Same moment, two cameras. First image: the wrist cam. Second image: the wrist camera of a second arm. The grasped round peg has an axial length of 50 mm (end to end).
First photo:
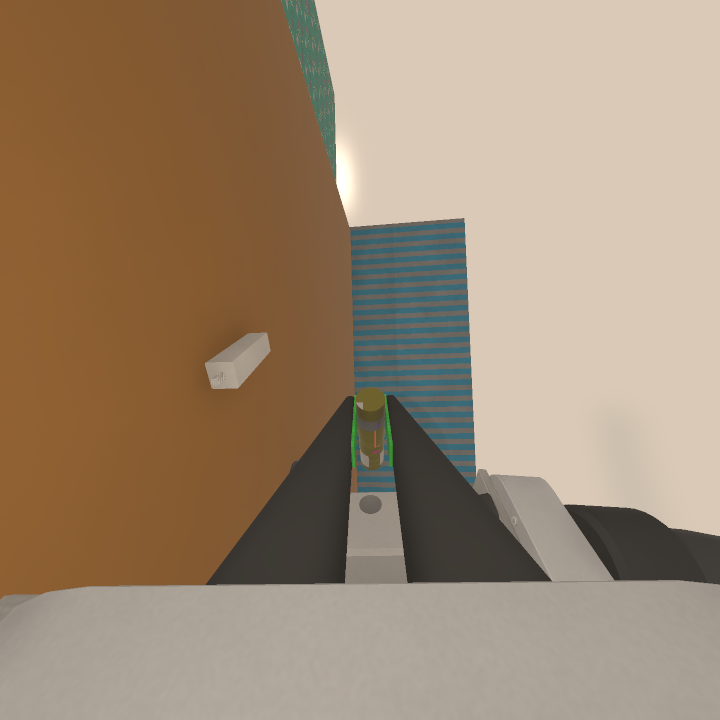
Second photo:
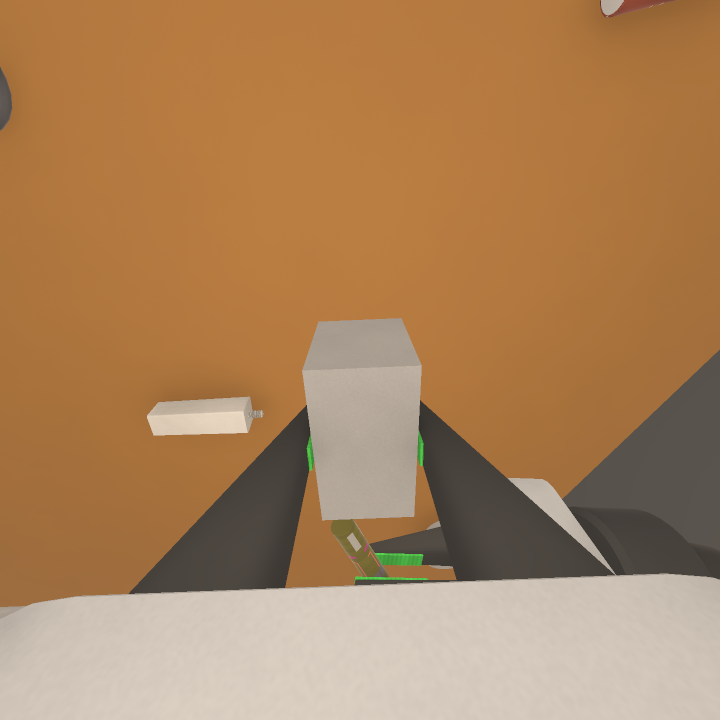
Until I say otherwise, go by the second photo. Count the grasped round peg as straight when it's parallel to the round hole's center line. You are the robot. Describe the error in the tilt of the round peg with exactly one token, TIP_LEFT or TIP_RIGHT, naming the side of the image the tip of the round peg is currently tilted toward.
TIP_LEFT

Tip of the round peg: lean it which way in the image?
Right

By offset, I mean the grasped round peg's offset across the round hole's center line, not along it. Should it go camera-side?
No.

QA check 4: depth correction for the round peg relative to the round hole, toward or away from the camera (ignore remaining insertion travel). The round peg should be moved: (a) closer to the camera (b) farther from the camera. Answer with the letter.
b

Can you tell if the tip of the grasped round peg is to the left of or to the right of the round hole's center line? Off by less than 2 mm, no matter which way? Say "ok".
left

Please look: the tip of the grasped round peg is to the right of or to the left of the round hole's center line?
left
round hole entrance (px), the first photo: (370, 504)
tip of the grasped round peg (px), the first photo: (372, 459)
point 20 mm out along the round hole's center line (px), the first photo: (369, 475)
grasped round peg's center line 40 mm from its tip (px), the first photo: (370, 413)
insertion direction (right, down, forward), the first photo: [0.04, 0.90, 0.43]
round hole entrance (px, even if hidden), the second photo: (348, 481)
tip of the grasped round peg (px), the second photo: (341, 523)
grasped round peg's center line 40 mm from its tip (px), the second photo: (372, 571)
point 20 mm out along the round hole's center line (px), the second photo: (350, 512)
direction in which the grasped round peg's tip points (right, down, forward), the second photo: [-0.39, -0.83, -0.40]
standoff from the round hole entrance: 0.026 m
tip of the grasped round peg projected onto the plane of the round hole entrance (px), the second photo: (337, 484)
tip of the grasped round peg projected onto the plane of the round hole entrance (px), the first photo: (373, 496)
